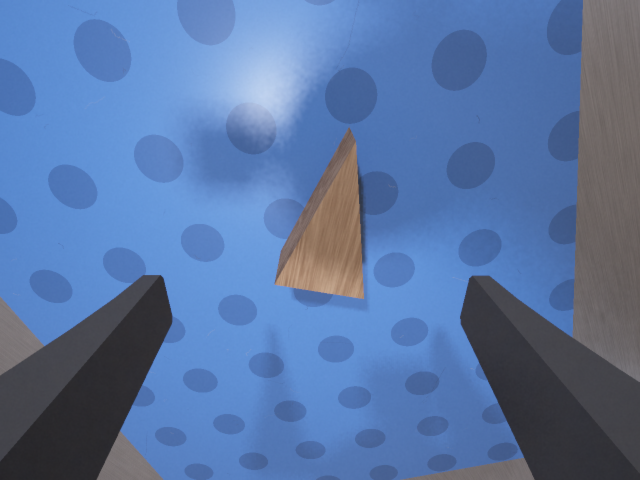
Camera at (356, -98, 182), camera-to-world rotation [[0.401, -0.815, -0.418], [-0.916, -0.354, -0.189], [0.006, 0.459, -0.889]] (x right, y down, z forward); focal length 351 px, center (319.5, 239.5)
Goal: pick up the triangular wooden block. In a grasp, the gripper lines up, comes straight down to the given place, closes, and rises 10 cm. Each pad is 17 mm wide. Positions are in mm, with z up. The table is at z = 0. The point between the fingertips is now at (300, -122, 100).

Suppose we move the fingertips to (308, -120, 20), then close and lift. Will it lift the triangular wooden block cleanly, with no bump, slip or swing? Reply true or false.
true

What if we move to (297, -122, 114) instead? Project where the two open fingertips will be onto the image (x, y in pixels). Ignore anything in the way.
(145, 339) and (476, 339)

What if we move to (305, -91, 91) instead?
(75, 231) and (372, 231)

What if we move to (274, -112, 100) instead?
(117, 349) and (390, 349)
